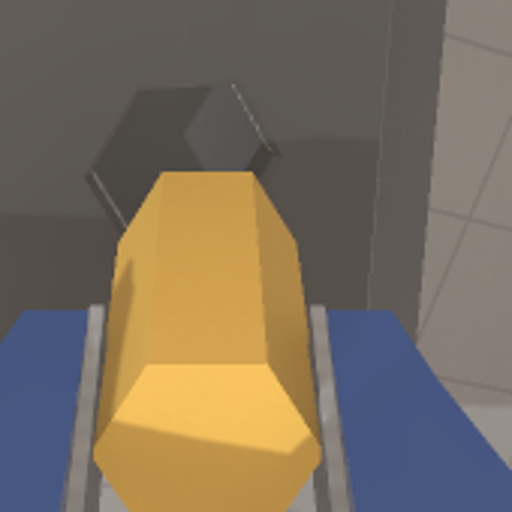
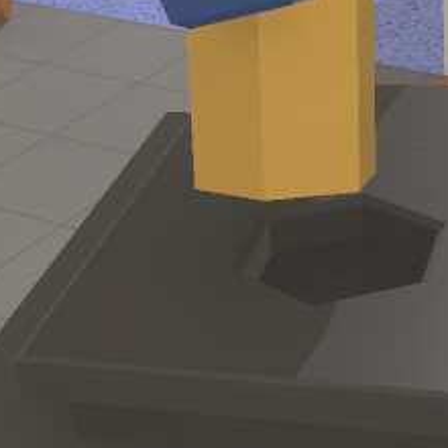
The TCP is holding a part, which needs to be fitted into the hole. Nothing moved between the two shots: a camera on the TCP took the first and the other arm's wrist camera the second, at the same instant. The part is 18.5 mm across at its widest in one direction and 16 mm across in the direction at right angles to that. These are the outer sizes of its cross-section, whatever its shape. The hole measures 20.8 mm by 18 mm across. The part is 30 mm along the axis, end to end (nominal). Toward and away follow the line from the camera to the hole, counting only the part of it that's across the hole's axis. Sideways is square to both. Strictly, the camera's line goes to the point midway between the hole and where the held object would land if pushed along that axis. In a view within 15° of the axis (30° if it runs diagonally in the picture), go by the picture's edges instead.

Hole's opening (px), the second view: (340, 245)
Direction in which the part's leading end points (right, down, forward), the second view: [0.03, 0.94, 0.33]
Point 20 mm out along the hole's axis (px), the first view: (241, 269)
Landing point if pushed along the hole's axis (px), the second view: (292, 245)
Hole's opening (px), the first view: (186, 167)
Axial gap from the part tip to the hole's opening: 7.3 mm
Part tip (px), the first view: (207, 242)
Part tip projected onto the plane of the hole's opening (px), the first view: (189, 207)
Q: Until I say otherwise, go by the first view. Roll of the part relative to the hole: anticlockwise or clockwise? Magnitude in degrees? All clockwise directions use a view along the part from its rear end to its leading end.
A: Anticlockwise, 3 degrees
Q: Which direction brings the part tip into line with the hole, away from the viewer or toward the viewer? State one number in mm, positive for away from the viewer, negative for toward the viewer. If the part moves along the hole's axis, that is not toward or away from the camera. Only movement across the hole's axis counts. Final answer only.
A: -4.5
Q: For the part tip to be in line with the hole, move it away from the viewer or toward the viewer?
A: Toward
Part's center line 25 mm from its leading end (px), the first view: (207, 413)
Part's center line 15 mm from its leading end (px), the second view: (282, 23)
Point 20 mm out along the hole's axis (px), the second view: (327, 56)
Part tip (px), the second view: (286, 180)
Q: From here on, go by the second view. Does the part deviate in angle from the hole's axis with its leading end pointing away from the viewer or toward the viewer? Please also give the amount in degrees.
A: Toward, 16 degrees
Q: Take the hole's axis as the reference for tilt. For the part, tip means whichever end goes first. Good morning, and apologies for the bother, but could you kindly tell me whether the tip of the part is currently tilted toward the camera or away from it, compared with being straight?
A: Toward
